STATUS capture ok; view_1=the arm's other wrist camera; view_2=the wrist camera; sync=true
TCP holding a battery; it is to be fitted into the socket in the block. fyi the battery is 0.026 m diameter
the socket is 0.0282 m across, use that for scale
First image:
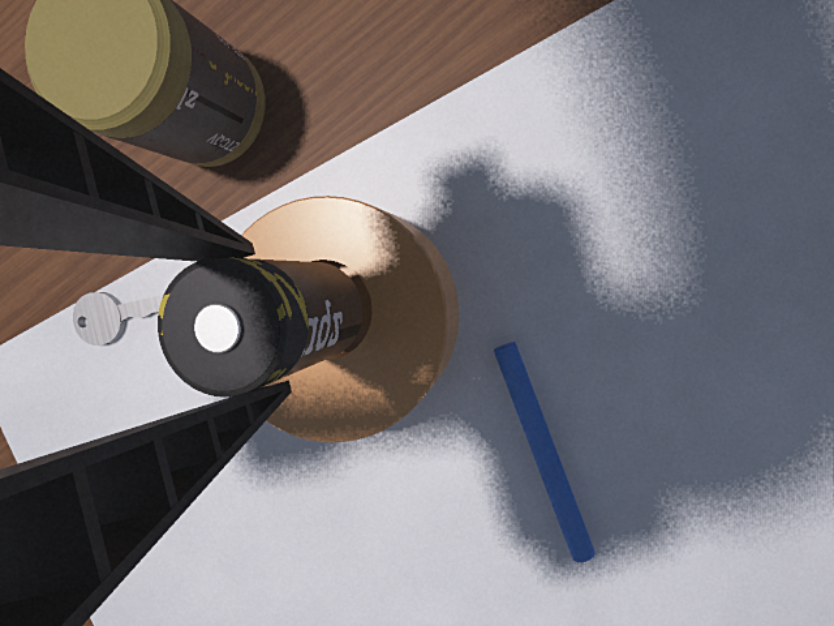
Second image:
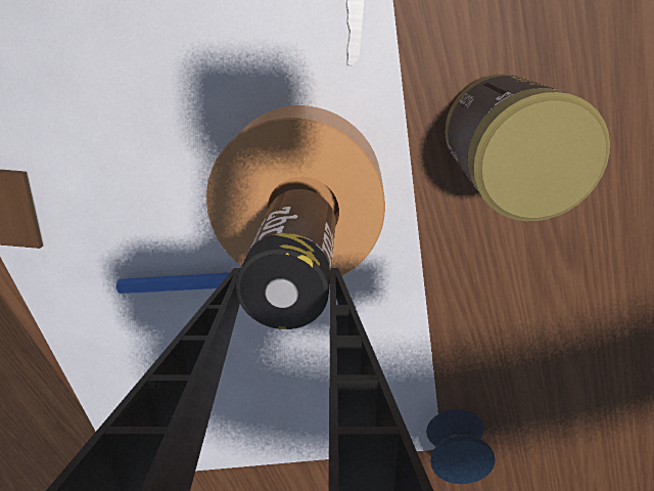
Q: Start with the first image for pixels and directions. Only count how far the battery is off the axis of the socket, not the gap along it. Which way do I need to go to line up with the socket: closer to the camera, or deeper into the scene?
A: Deeper into the scene.

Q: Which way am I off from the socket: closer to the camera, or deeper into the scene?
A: Closer to the camera.

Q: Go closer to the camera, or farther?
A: Farther.
